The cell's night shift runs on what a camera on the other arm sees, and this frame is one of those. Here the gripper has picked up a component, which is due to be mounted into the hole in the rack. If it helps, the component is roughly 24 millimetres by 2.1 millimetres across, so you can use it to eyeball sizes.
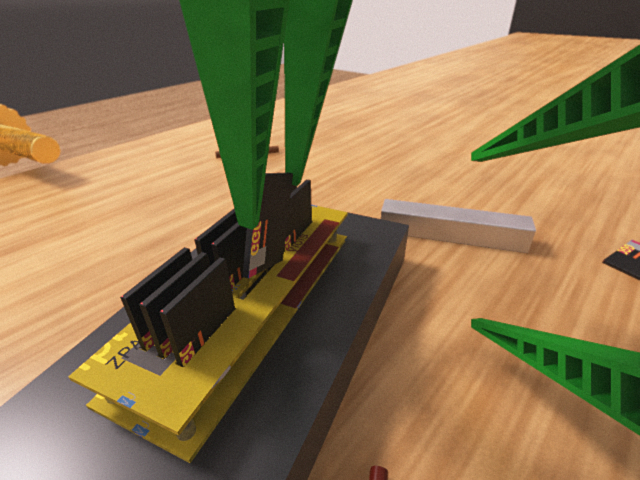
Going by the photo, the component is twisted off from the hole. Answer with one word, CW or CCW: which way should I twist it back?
CW
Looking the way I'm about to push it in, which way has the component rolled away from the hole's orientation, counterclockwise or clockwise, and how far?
Counterclockwise, 2°.
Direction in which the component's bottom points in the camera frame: [-0.13, 0.96, 0.24]
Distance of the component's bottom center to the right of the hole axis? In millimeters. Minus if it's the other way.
1.8
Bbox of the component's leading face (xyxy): [242, 259, 282, 278]
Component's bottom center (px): [264, 268]
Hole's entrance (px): [259, 276]
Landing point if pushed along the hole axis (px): [265, 279]
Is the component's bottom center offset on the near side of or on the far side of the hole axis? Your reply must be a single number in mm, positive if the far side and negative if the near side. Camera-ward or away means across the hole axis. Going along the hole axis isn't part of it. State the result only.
-2.0
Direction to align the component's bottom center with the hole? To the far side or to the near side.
Far side
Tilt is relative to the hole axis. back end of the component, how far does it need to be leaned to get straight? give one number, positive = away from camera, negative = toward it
-18°
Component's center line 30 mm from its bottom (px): [273, 179]
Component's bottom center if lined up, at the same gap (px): [258, 265]
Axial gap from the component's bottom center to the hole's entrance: 4.7 mm
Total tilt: 22 deg
